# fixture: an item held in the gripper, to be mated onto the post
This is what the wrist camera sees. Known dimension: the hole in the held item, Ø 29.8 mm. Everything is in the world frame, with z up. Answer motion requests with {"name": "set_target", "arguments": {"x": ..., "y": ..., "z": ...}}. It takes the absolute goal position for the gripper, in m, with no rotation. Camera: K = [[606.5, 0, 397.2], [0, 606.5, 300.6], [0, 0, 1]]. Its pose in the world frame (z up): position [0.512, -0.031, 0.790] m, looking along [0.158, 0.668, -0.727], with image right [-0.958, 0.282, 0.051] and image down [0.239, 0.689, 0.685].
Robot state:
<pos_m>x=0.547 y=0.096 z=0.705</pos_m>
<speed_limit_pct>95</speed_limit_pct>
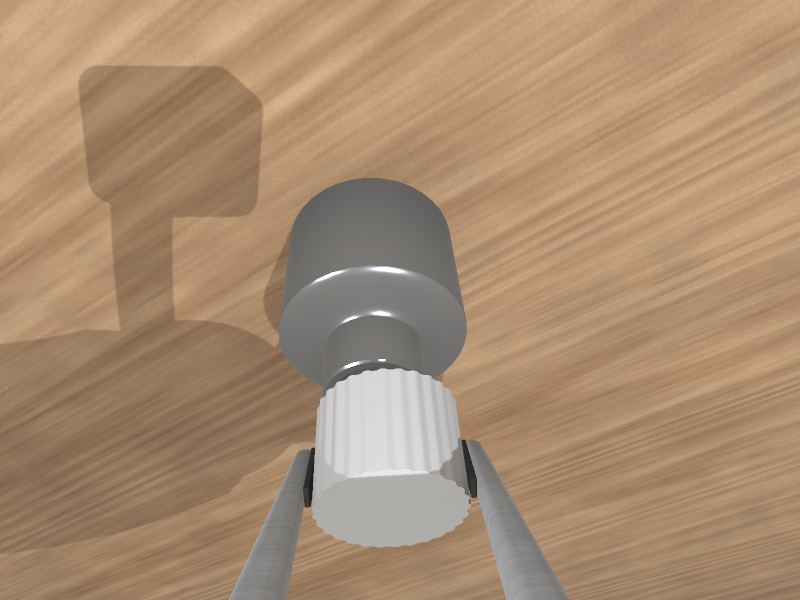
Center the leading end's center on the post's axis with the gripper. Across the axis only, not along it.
{"name": "set_target", "arguments": {"x": 0.550, "y": 0.096, "z": 0.705}}
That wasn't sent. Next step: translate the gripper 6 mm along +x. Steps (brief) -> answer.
Now at x=0.547 y=0.096 z=0.705
Move by x=0.006 y=0.000 z=0.000
x: 0.547 + 0.006 = 0.553
y: 0.096 + 0.000 = 0.096
z: 0.705 + 0.000 = 0.705
Answer: {"name": "set_target", "arguments": {"x": 0.553, "y": 0.096, "z": 0.705}}
